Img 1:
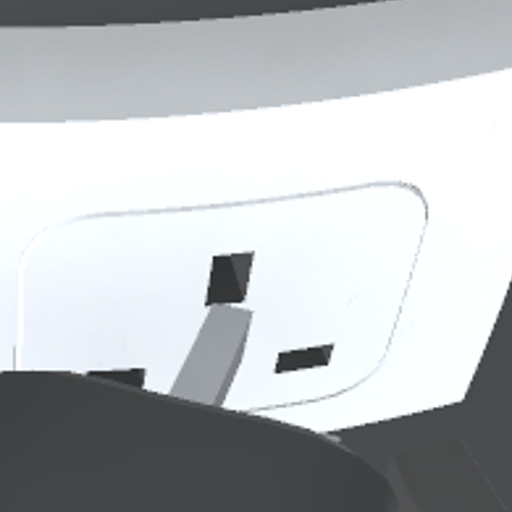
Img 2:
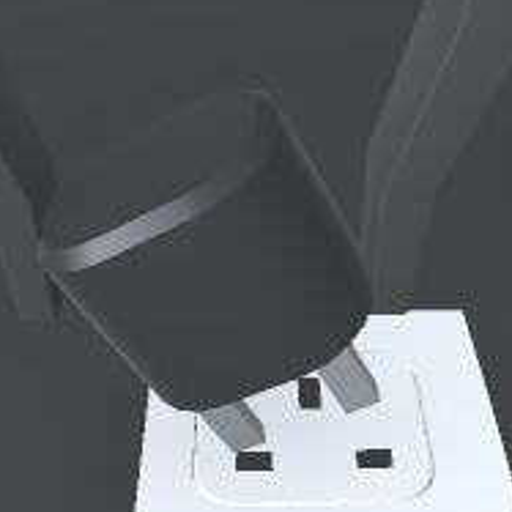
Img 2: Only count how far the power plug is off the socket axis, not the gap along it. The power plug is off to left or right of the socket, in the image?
Left
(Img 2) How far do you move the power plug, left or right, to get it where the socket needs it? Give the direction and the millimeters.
2.1 mm right
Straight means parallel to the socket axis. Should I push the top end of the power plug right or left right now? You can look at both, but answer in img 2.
Right
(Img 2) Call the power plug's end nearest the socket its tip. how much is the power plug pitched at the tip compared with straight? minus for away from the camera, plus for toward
-4°
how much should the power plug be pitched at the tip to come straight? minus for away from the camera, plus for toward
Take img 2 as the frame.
+4°
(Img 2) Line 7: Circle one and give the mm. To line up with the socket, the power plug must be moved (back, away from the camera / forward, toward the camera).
Forward, toward the camera, 1.6 mm
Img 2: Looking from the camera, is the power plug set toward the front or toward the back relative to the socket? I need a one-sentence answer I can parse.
It is set toward the back.
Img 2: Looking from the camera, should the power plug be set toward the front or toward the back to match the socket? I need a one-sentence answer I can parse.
It should be set toward the front.
